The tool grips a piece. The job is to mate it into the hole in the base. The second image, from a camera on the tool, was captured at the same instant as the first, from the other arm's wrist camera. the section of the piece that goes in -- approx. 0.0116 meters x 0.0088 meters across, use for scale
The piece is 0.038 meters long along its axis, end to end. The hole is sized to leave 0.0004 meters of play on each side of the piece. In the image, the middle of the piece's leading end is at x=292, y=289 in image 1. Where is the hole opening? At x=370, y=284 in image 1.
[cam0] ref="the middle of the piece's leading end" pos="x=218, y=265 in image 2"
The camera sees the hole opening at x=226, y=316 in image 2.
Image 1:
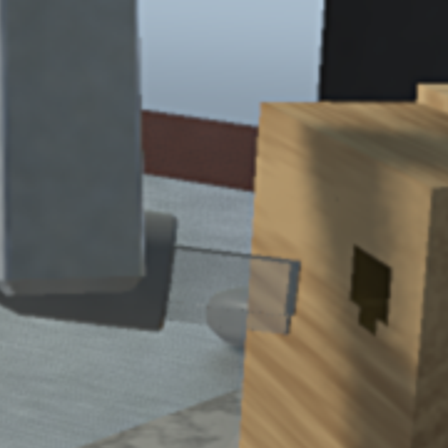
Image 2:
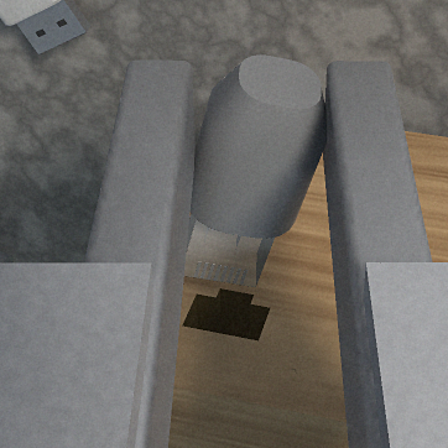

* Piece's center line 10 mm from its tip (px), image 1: x=210, y=279
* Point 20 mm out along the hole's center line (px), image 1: x=216, y=289
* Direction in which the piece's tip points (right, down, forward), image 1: [0.98, 0.13, 0.13]
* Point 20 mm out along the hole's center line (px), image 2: x=224, y=218
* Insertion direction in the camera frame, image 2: [-0.01, 0.83, 0.56]
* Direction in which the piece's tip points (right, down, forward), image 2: [-0.25, 0.71, 0.66]
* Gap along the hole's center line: 11 mm
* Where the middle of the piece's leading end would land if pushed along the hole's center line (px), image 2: x=220, y=315
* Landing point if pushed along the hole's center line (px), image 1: x=373, y=286

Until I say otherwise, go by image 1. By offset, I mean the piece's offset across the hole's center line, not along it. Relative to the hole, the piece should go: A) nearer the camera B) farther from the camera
B

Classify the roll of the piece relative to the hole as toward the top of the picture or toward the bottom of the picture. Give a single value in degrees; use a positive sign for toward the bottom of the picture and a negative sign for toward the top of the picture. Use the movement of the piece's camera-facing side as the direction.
-15

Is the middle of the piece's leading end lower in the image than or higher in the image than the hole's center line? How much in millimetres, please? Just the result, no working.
0 mm

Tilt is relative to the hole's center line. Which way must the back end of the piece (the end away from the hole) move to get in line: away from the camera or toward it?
Toward it

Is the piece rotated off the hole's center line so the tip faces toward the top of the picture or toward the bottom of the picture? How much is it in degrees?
9 degrees down

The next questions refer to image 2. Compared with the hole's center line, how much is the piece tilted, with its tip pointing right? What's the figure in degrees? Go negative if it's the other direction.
-13

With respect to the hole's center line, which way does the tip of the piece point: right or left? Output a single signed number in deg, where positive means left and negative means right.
13
